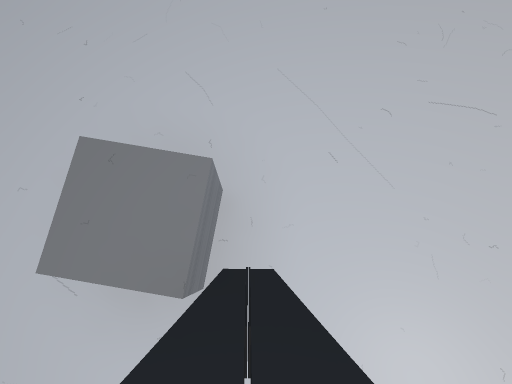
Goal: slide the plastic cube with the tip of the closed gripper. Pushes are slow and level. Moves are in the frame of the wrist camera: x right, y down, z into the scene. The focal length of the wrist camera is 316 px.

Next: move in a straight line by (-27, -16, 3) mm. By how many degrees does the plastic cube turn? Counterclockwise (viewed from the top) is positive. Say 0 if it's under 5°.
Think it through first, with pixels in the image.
The push goes from (248, 287) to (168, 235).
In the image, it goes mostly left.
The center of mass is at (149, 222). Projected to the push's height, it's at (136, 216).
The push's line passes through the center of mass.
Pushing left, through the center of mass, slides it with almost no turn.
Answer: 0

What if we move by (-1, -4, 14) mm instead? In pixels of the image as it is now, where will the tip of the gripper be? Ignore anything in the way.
(247, 264)
